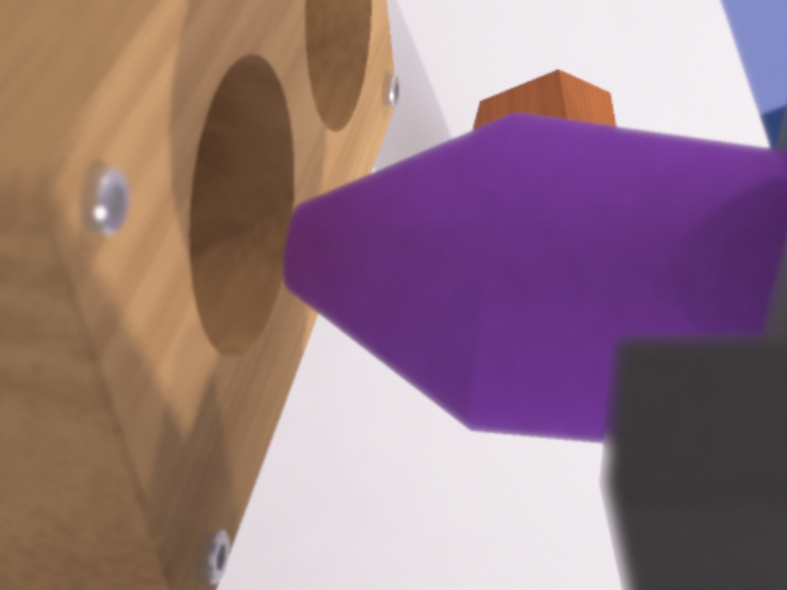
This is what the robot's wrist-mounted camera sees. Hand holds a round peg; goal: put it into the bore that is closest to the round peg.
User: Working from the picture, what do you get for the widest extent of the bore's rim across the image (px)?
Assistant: 304 px

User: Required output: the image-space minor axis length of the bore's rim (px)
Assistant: 103 px

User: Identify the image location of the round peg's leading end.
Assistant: [294, 246]

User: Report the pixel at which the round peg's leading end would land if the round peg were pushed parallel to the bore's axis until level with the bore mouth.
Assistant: [199, 241]

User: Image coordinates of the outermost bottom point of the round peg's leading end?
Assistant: [287, 289]

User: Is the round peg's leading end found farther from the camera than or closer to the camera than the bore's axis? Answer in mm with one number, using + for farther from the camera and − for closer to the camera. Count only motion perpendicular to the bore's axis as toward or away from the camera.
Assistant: -10.7

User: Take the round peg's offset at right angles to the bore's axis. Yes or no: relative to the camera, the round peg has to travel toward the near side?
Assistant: No

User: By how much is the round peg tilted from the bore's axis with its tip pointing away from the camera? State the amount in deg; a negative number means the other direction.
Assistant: -6

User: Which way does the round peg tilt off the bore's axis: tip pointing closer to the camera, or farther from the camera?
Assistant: Closer

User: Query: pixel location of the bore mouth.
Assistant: [248, 205]

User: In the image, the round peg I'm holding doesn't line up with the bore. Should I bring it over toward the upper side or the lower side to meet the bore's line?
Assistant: upper

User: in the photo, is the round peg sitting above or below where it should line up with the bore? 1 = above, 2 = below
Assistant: 2

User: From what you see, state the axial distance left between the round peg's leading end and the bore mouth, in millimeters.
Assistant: 7.3 mm

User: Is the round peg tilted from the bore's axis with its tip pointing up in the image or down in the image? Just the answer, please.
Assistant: Up

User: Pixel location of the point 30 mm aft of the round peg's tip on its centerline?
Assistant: [665, 289]

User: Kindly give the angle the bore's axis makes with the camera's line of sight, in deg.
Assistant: 72°

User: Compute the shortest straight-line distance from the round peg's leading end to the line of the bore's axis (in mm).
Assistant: 11.2 mm
